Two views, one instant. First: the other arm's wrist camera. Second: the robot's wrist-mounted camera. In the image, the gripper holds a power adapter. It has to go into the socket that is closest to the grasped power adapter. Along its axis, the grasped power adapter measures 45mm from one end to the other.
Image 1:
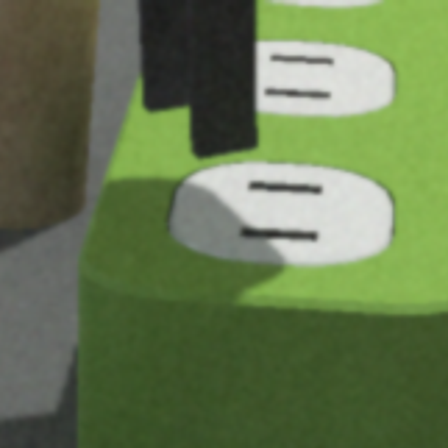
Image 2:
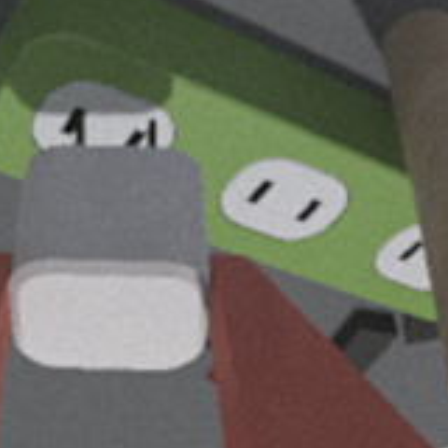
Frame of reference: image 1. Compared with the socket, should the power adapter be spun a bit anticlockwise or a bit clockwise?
clockwise
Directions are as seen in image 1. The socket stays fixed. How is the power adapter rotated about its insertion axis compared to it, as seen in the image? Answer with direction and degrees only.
counterclockwise 26 degrees
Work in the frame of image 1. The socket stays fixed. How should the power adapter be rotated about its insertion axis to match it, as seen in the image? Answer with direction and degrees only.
clockwise 26 degrees
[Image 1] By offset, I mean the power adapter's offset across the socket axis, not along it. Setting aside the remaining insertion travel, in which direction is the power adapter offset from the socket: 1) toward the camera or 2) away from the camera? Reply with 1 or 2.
1
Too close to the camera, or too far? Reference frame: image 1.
Too close.
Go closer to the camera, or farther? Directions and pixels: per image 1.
Farther.
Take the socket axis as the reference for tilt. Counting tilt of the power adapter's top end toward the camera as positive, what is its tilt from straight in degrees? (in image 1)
3°
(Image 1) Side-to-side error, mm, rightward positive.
-8.4 mm
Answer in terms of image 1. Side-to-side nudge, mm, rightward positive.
8.4 mm
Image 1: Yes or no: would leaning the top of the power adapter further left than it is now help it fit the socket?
no
